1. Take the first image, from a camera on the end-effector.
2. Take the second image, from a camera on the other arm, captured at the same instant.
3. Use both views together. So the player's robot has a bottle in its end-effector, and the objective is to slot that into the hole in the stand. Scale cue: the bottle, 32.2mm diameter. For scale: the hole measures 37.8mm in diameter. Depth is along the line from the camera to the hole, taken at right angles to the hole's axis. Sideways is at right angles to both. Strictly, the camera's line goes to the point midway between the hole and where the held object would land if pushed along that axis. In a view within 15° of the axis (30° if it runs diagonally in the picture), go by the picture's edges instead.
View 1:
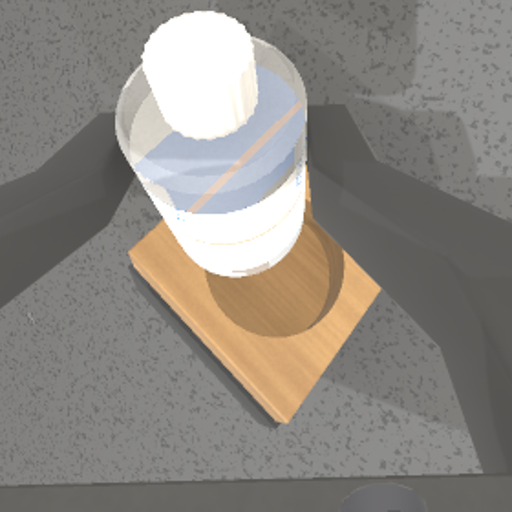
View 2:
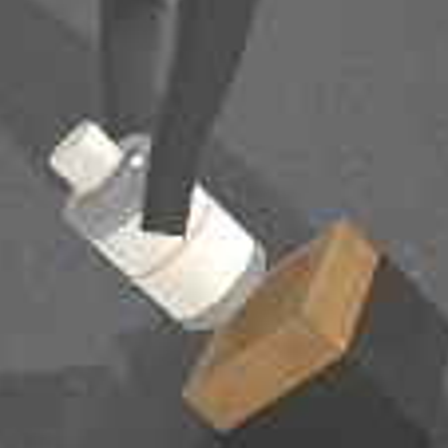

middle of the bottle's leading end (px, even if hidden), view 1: [240, 212]
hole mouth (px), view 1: [275, 258]
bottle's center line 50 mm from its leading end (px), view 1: [211, 104]
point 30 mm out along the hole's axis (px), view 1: [296, 224]
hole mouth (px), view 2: [266, 299]
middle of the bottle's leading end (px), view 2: [229, 292]
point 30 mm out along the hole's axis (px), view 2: [198, 231]
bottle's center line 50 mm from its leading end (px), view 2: [107, 178]
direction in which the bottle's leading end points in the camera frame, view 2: [0.64, 0.63, 0.44]
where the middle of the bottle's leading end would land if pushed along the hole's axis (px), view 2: [257, 320]
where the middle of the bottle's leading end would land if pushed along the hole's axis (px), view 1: [236, 226]

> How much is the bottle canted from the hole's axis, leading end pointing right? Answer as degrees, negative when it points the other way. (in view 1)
+10.9

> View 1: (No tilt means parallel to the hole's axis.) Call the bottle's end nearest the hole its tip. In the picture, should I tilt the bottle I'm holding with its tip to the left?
Yes

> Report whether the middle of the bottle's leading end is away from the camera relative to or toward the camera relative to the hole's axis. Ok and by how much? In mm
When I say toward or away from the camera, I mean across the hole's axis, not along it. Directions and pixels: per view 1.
away, 3.1 mm

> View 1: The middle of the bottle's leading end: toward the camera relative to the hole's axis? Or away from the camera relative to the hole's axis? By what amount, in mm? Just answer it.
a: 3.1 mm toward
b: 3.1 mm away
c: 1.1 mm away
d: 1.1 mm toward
b

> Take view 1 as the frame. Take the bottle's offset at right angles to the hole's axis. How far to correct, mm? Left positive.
-13.2 mm

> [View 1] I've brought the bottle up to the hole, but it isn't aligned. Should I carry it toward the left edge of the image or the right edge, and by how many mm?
The right edge, 13.2 mm
